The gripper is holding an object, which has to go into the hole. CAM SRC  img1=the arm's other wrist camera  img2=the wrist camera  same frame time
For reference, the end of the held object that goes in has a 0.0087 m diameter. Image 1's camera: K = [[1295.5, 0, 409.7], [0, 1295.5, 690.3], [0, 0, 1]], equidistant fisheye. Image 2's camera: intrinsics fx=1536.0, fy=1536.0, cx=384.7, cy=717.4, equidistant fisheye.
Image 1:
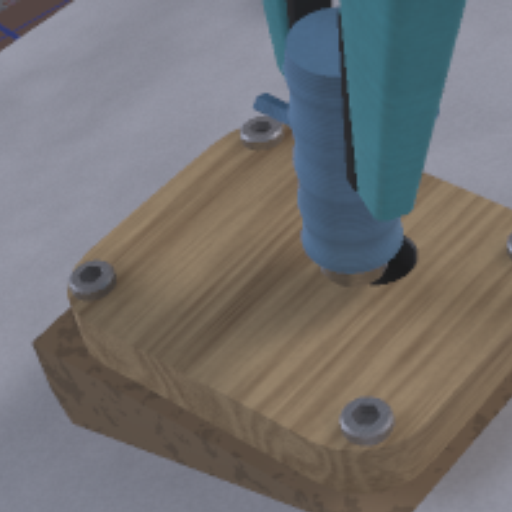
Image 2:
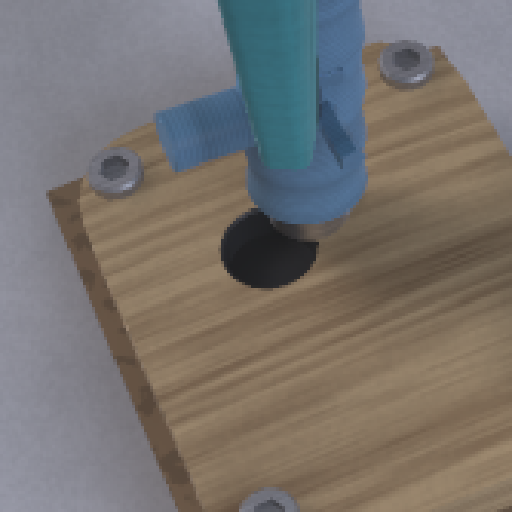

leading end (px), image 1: (353, 262)
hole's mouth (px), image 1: (377, 256)
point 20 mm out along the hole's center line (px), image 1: (365, 138)
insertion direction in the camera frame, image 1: [0.05, 0.45, 0.89]
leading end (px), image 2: (308, 211)
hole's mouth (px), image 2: (268, 246)
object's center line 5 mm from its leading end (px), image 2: (306, 181)
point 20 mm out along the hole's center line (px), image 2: (252, 142)
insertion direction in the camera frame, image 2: [0.01, 0.23, 0.97]
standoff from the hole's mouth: 3.4 mm
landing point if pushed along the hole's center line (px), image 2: (310, 227)
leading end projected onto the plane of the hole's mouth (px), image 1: (356, 280)
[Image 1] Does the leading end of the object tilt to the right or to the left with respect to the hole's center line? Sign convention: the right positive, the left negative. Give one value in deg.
-2
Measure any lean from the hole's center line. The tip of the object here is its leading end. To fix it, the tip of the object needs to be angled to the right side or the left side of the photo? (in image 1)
It needs to be angled to the right side.
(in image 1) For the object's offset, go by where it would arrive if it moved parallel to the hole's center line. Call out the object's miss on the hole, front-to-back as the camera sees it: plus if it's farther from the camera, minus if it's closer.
-4.1 mm
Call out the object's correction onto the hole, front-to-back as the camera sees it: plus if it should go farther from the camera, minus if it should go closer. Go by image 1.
+4.1 mm
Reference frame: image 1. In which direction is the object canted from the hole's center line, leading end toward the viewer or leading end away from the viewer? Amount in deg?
7 degrees away
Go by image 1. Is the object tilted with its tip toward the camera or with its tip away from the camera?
It's tilted 7° with its tip away from the camera.
